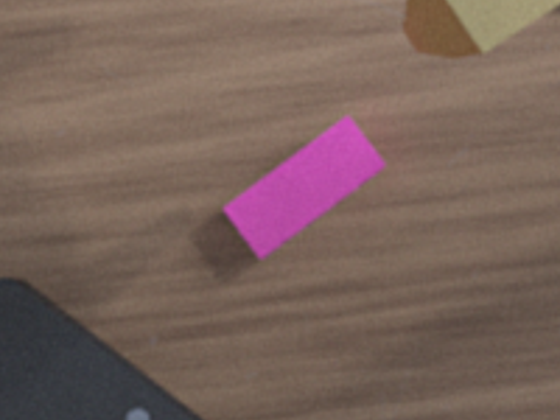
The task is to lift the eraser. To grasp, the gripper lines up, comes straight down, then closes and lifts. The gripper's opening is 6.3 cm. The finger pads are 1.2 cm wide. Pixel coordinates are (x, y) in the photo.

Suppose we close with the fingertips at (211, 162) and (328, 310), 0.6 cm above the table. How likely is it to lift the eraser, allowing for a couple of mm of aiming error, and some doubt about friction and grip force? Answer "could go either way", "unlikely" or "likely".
likely
